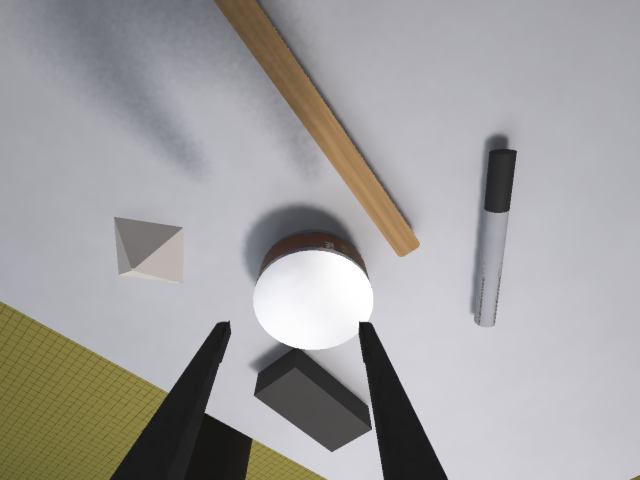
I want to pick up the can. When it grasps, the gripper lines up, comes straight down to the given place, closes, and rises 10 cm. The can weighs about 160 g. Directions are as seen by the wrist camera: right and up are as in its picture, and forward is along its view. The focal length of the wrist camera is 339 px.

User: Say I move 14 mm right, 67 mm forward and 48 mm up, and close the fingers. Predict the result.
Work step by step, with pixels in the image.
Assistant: Open fingertips: (275, 234) and (367, 234)
Their height above the table: 15 mm
Way in: clear.
The fingers overlap it by 20 mm from their tips.
They only catch its edge, so the first finger pushes it aside.
Answer: A finger catches its edge, and pushes it aside.

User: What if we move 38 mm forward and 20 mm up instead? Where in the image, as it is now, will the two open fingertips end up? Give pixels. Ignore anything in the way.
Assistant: (246, 278) and (351, 278)

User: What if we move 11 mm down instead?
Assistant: (230, 347) and (358, 347)

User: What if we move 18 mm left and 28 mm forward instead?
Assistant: (213, 314) and (323, 314)

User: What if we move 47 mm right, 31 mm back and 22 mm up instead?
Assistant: (324, 292) and (480, 292)

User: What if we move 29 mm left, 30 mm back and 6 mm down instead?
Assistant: (141, 358) and (297, 358)

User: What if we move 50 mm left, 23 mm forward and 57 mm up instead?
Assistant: (153, 217) and (267, 218)

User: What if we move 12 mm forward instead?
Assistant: (236, 320) and (356, 320)

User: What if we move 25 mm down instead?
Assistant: (230, 376) and (358, 376)
